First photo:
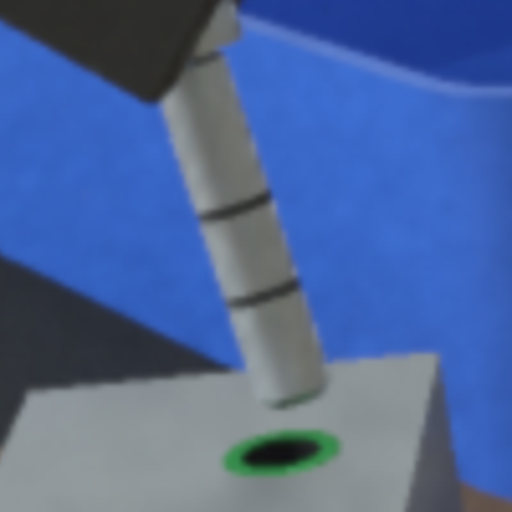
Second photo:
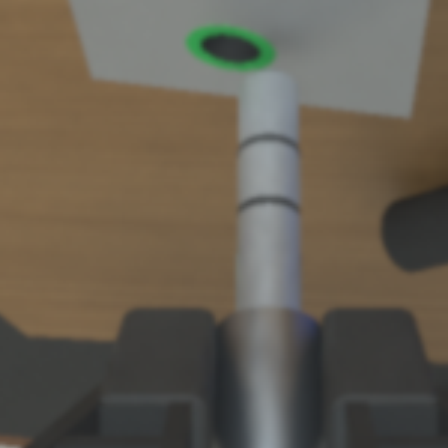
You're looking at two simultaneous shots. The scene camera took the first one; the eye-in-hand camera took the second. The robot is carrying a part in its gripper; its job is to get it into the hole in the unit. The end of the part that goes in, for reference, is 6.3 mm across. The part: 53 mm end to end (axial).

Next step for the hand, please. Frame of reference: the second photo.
Tilt the part's rear end 7° left and 11° to the far side, pivoting on its tip. Move the part 5 mm left and 1 mm to the near side. Then guide it straight in.
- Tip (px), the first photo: [298, 400]
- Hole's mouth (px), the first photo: [281, 453]
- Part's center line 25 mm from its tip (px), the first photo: [203, 112]
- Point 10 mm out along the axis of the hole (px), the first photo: [262, 338]
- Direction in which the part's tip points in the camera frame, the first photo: [0.31, 0.95, 0.04]
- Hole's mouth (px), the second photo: [230, 48]
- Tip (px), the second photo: [268, 81]
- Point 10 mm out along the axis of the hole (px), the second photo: [215, 132]
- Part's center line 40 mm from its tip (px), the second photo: [268, 429]
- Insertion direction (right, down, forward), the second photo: [0.15, -0.91, 0.39]
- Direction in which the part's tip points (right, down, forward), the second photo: [0.00, -0.83, 0.55]
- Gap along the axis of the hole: 3 mm
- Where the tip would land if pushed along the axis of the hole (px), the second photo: [272, 59]
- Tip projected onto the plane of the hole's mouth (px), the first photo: [303, 431]

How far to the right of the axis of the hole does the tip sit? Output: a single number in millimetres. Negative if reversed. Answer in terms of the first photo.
+2

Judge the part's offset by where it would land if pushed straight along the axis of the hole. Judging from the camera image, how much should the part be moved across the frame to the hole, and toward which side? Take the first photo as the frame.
2 mm toward the left

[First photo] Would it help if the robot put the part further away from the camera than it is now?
No
